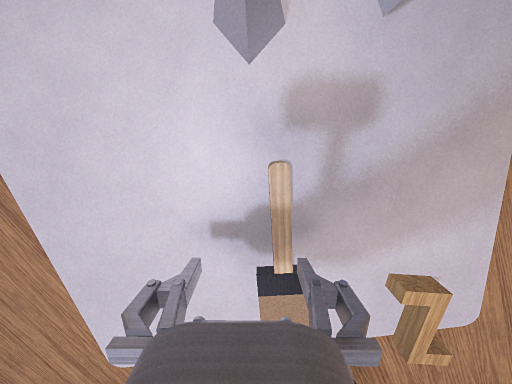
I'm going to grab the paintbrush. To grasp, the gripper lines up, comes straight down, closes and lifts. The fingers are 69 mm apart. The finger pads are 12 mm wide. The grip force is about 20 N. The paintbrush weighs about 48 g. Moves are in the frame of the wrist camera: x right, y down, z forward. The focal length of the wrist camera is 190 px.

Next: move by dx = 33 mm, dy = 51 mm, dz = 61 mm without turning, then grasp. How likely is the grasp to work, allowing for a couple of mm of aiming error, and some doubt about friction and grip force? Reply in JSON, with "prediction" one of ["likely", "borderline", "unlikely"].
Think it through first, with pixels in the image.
Open fingertips: (250, 291) and (316, 291)
Their height above the table: 8 mm
Way in: clear.
The fingers overlap it by 5 mm from their tips.
Width at the pads: 54 mm
Once gripped, the pads press on it head-on.
Weight: about 48 g
Center of mass: (283, 271), 24 mm horizontally from the middle of where it's gripped
The pads can hold that.
Answer: {"prediction": "likely"}
